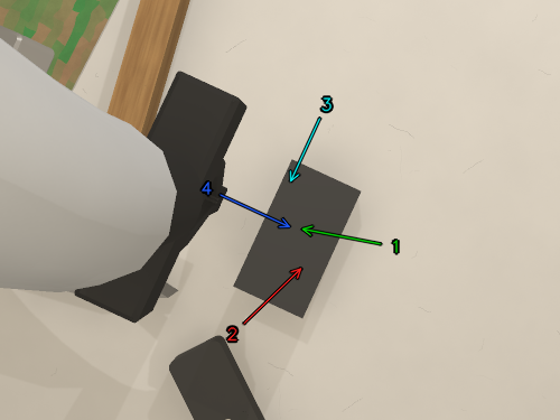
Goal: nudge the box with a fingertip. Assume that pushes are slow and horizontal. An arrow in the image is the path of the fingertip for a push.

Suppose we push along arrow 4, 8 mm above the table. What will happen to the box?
It slides along with almost no turn.
